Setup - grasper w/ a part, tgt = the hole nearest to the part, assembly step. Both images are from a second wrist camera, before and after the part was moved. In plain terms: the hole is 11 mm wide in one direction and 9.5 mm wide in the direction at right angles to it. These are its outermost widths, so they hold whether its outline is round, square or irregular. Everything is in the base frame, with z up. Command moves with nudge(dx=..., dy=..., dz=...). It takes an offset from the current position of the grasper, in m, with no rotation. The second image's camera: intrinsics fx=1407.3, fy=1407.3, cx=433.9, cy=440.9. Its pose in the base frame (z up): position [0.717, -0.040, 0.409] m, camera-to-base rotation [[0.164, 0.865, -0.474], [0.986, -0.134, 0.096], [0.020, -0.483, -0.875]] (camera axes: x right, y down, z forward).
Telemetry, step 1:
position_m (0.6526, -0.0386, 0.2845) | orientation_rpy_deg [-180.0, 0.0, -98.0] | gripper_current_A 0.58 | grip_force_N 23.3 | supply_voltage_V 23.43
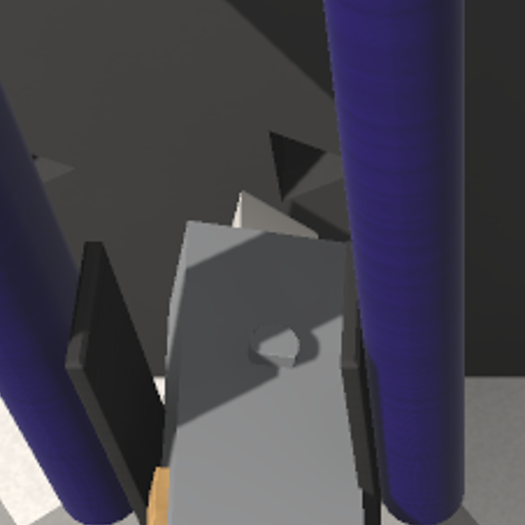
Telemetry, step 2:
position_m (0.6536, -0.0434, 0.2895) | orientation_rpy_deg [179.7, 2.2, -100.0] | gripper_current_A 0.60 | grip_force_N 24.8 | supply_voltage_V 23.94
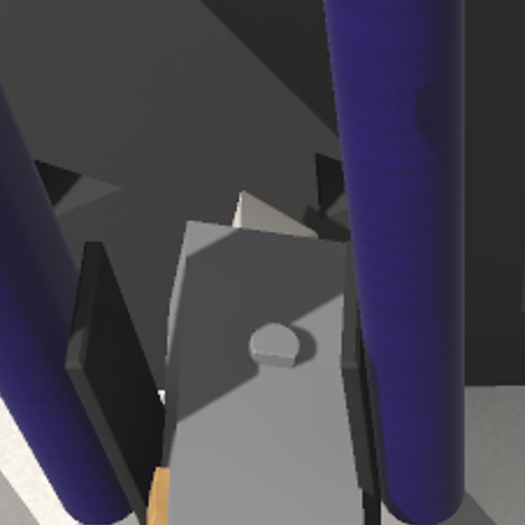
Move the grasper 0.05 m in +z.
nudge(dx=0.0000, dy=0.0000, dz=0.0500)
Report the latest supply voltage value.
23.94 V
